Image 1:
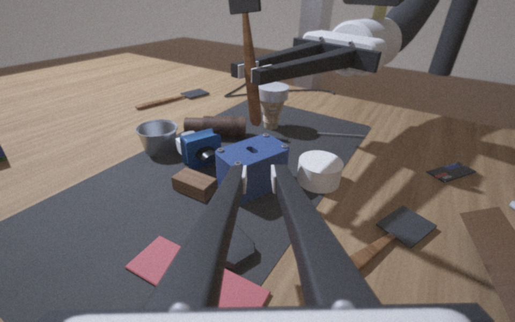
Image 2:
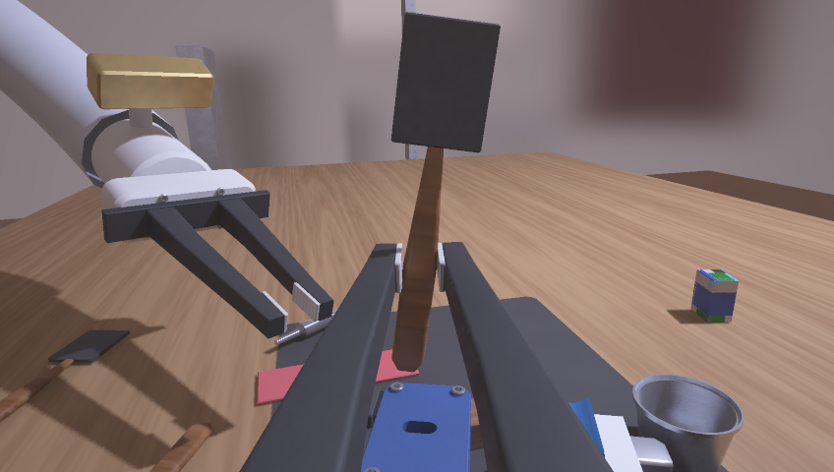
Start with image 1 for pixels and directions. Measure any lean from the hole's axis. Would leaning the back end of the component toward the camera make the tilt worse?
No
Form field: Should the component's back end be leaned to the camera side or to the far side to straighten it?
The back end should be leaned 5° to the camera side.
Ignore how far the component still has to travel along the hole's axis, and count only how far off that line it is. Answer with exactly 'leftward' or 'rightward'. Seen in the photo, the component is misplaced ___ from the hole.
rightward
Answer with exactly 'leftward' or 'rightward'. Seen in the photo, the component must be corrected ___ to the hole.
leftward
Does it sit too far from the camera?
No.
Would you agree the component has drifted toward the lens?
Yes
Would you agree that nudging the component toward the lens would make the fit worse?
Yes
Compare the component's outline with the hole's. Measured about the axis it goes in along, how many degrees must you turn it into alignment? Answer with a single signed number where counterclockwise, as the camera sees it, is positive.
-8 degrees
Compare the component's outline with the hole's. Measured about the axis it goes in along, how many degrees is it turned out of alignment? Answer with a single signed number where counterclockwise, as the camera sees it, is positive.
+8 degrees
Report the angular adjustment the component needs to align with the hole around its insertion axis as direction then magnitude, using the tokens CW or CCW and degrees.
CW 8
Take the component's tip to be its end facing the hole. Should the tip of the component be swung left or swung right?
It should be swung left.
